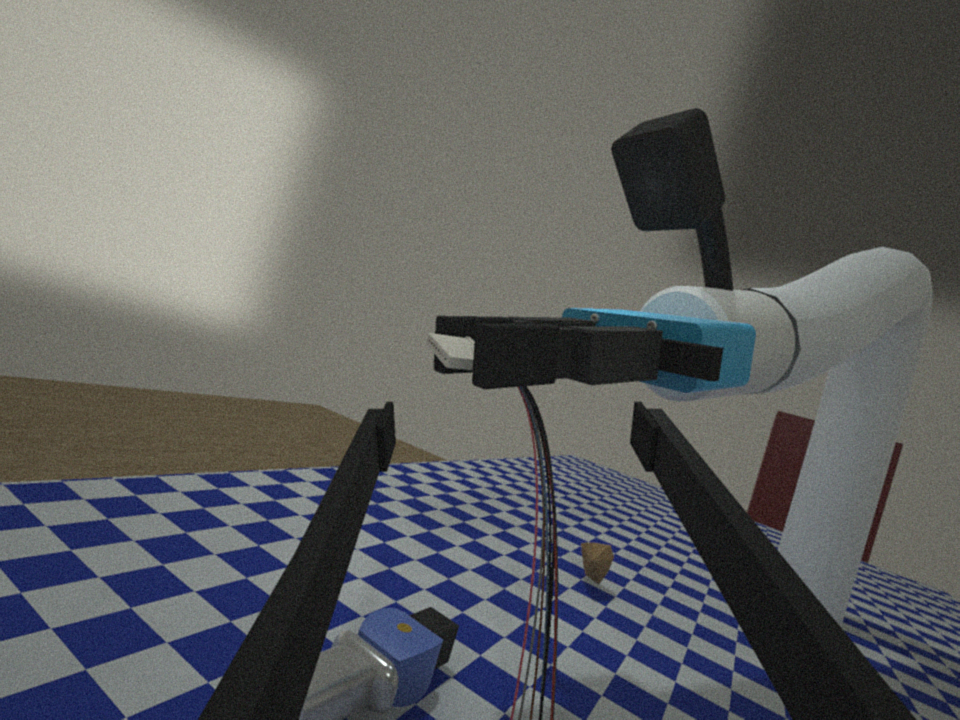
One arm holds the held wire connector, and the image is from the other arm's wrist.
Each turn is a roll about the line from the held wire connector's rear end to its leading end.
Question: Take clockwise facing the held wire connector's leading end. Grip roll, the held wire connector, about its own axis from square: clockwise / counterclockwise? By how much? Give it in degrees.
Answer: clockwise, 19°

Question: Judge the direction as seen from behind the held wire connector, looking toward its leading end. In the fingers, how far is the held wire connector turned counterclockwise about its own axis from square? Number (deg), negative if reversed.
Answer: +19

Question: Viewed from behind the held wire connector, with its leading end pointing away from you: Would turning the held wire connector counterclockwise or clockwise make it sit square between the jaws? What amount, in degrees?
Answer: clockwise, 19°

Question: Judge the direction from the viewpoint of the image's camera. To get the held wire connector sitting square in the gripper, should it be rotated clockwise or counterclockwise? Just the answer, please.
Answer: counterclockwise
